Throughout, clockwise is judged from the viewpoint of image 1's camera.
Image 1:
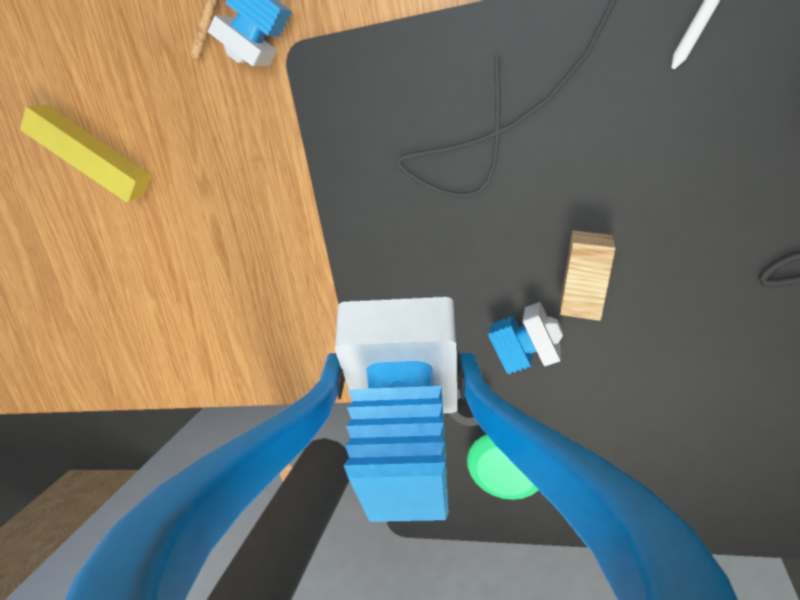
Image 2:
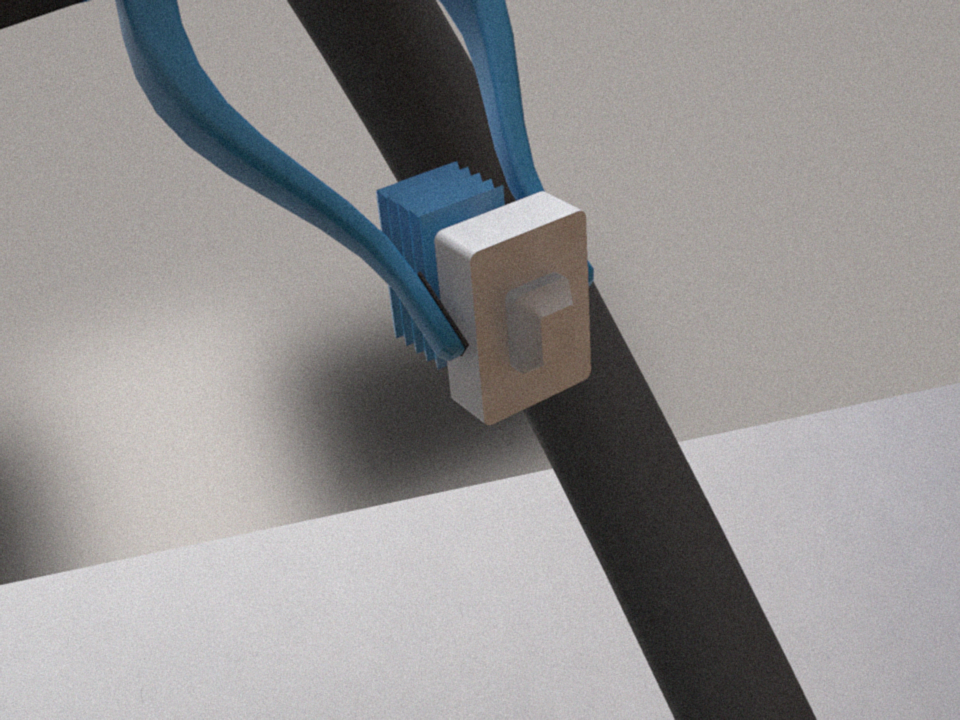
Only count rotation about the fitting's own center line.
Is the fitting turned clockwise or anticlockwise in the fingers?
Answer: anticlockwise
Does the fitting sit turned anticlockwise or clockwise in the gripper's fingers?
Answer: anticlockwise
